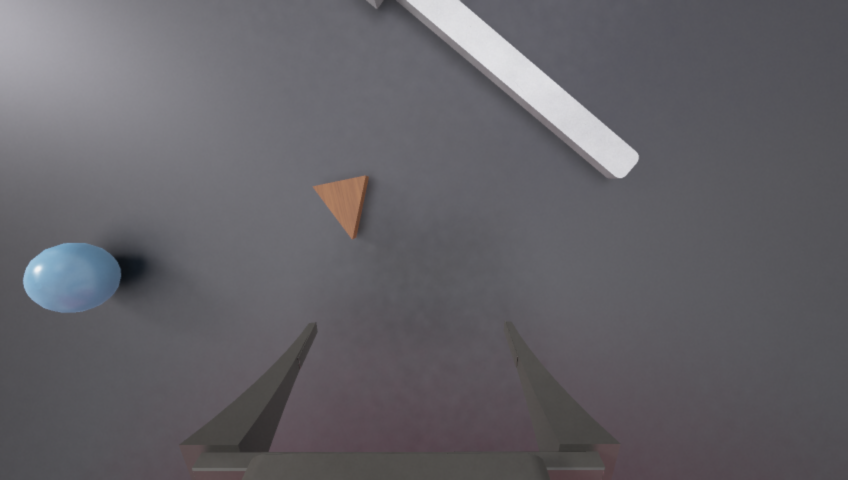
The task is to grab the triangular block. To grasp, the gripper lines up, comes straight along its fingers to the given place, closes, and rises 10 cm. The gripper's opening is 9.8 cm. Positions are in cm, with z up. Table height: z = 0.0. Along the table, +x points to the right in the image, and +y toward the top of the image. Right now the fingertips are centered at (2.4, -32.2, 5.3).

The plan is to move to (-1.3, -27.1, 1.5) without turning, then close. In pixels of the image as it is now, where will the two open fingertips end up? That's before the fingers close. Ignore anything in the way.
(273, 224) and (432, 222)

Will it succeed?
No.
